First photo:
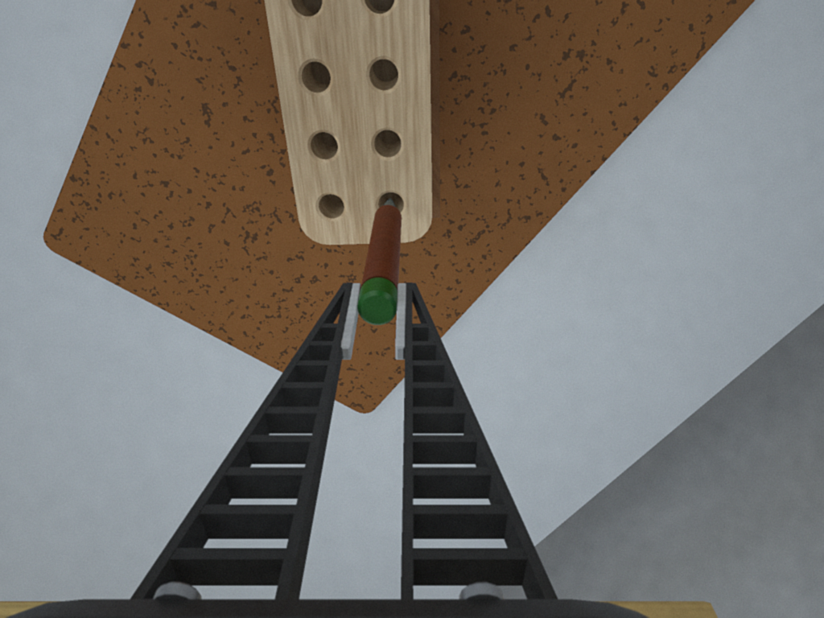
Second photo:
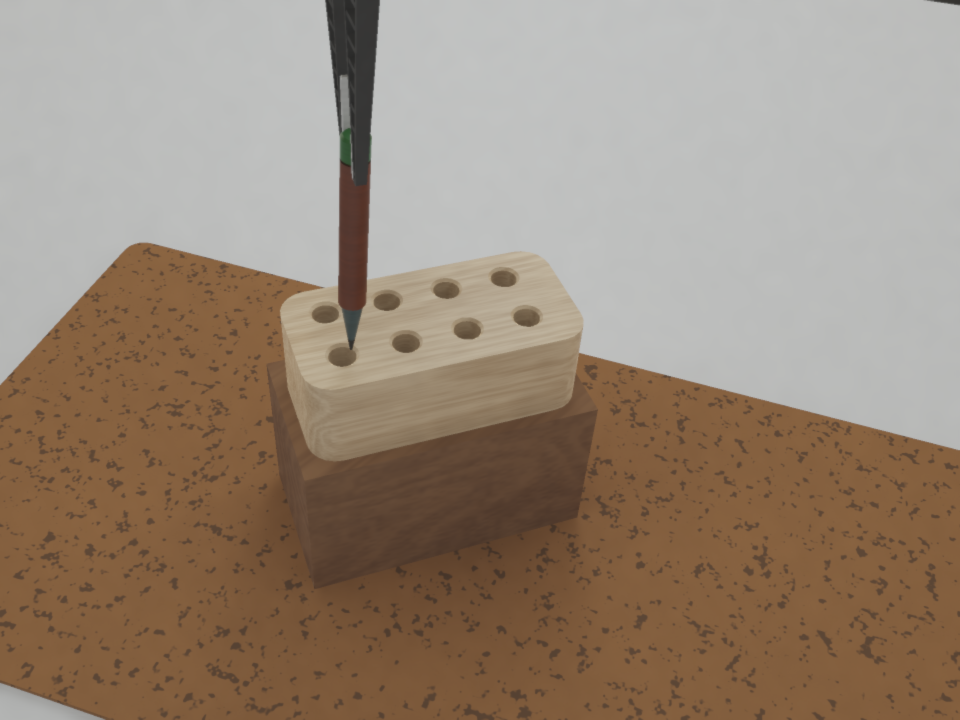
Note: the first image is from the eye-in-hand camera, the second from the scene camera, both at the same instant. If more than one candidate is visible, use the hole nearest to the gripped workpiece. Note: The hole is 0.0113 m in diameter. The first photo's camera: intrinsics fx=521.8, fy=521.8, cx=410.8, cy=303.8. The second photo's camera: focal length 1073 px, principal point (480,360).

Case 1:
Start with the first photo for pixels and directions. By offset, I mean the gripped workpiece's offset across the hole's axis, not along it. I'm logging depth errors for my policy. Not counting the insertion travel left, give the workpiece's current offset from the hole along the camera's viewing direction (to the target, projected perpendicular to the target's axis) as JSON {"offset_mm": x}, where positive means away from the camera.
{"offset_mm": -3.6}
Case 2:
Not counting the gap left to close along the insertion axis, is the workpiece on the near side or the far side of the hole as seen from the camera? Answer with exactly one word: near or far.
near
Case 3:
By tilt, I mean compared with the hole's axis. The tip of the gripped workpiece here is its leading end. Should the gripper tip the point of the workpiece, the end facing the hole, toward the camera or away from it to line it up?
Toward the camera
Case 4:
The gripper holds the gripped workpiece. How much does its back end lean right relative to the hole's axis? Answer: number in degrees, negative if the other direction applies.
-0.4
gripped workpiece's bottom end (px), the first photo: (390,198)
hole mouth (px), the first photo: (391,205)
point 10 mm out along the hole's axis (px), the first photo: (390,213)
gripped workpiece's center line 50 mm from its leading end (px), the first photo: (385,242)
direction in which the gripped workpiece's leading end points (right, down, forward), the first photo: [0.00, -0.48, 0.88]
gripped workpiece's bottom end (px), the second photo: (351,349)
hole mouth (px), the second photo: (342,354)
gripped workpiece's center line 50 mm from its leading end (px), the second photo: (353,248)
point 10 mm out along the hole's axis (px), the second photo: (341,336)
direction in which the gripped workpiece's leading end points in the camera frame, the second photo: [-0.10, 0.73, 0.68]
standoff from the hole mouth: 2.0 mm
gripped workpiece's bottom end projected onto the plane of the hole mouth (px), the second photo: (351,352)
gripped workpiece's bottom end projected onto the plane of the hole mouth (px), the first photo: (390,197)
